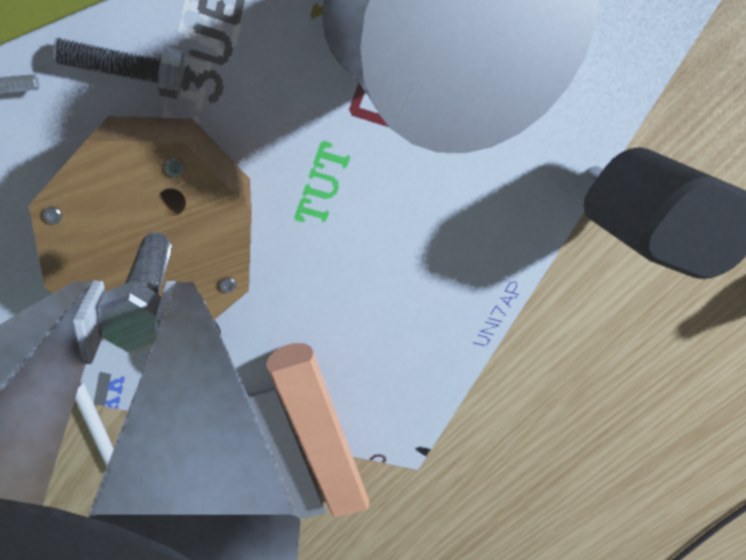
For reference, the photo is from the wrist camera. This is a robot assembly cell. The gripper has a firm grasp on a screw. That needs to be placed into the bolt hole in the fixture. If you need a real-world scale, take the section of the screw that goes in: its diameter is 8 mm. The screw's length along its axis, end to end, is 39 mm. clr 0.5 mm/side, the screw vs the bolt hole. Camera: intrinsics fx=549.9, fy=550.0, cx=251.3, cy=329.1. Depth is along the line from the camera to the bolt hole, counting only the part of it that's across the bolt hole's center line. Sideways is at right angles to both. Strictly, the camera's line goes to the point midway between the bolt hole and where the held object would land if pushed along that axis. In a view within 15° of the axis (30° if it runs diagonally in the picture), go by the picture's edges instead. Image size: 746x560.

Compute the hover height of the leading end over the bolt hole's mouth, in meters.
0.0344

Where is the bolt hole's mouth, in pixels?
(171, 202)

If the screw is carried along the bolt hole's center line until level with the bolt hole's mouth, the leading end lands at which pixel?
(170, 200)

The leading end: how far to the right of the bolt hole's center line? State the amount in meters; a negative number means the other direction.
-0.0005

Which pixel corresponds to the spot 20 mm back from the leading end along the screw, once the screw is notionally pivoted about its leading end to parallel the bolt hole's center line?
(145, 281)
